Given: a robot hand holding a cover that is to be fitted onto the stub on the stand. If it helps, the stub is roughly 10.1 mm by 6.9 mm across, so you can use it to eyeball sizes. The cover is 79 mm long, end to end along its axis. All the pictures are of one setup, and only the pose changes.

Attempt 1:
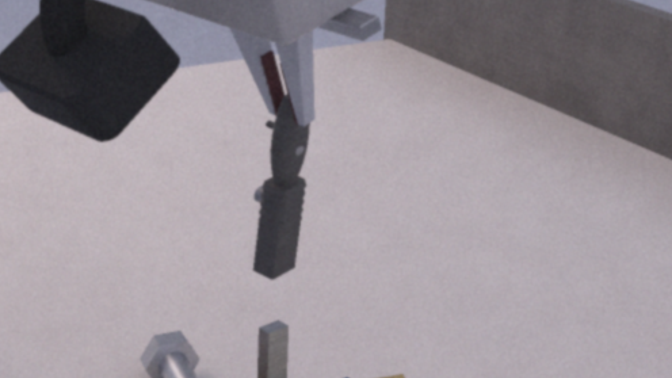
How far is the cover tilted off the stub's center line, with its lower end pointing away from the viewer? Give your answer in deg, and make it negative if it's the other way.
5.6
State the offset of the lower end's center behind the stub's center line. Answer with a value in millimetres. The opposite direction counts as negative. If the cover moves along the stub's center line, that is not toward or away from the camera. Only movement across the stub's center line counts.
2.7
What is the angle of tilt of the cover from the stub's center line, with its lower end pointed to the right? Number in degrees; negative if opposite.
-4.4
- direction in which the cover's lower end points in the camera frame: [-0.19, 0.93, 0.31]
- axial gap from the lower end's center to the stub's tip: 24.8 mm

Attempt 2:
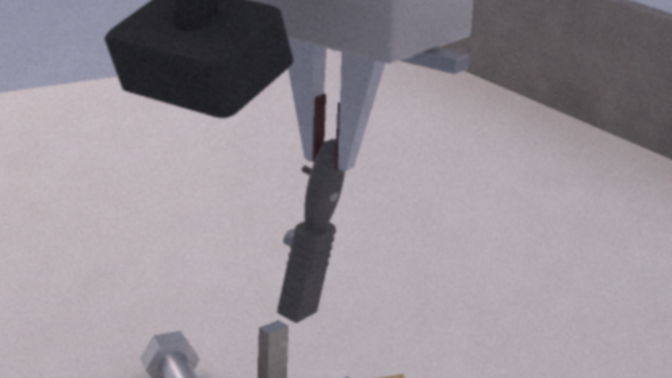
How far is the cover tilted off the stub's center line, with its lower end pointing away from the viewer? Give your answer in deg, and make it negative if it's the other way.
4.5
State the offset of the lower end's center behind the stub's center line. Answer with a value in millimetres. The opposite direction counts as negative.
1.5
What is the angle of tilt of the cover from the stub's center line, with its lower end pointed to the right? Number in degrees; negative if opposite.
-8.8
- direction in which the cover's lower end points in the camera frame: [-0.26, 0.93, 0.28]
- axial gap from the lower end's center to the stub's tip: 5.5 mm
